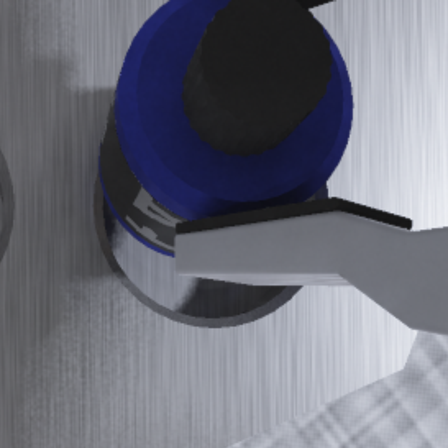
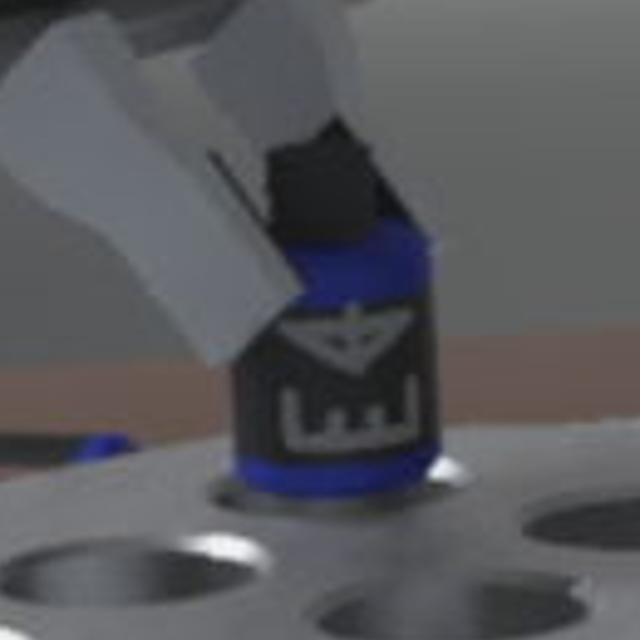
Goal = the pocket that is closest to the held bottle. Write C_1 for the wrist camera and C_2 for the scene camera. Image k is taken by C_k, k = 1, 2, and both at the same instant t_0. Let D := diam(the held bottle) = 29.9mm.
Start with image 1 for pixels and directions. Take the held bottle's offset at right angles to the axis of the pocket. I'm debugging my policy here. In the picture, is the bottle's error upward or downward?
Upward

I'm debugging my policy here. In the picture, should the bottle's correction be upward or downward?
Downward

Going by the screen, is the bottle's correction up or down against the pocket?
The correction is down on the screen.

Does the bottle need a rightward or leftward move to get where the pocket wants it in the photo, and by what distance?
Rightward, 4.2 mm

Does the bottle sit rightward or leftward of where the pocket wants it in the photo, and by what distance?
Leftward, 4.2 mm
